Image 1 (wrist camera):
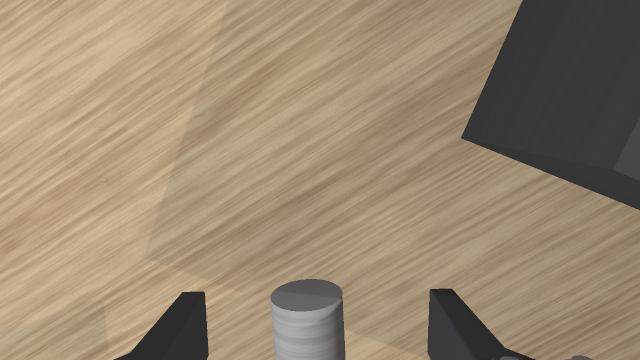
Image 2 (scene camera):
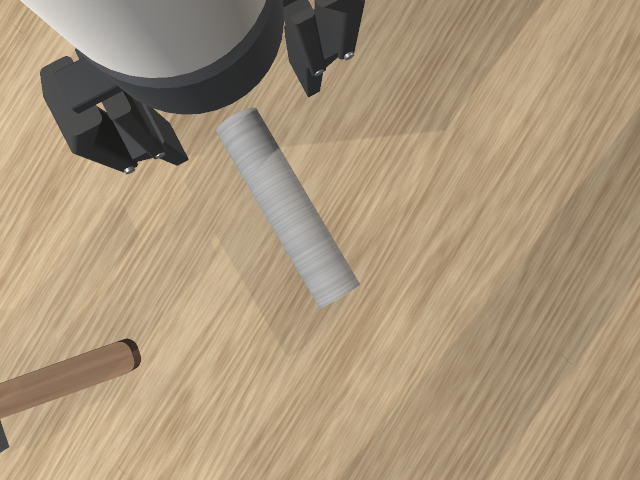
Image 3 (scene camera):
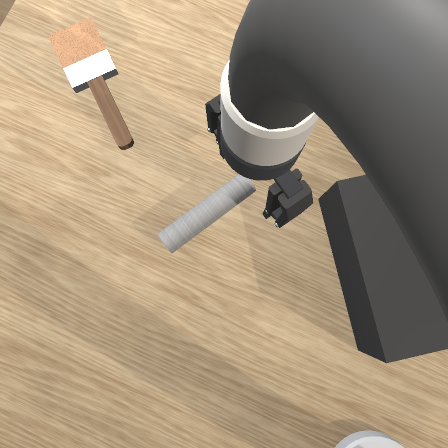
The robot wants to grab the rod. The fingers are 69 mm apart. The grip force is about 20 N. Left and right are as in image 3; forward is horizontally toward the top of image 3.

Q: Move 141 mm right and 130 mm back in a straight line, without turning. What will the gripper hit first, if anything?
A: The box
